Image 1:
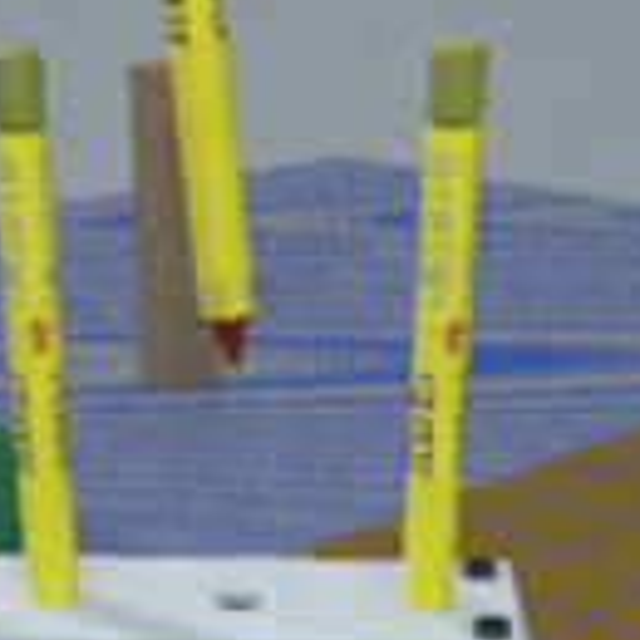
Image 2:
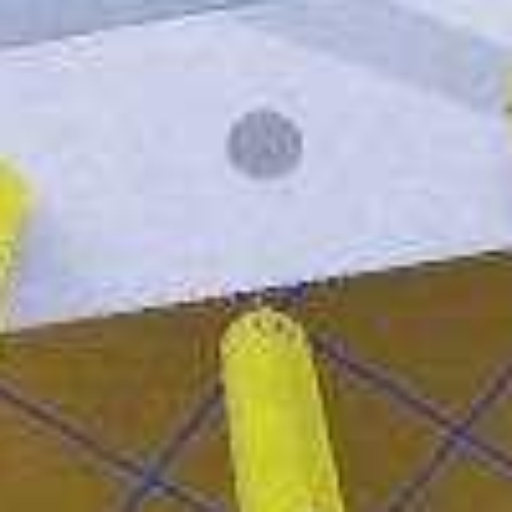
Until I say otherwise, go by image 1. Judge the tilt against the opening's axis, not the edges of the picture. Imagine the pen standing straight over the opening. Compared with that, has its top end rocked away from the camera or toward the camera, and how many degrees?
Toward the camera, 2.8 degrees.
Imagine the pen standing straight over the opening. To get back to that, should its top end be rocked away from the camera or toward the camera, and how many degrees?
Away from the camera, 2.8 degrees.
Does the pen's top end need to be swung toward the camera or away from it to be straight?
The top end needs to be swung away from the camera.
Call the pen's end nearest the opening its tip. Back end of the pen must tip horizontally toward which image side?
Right
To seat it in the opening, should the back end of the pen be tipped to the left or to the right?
right
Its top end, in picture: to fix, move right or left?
right
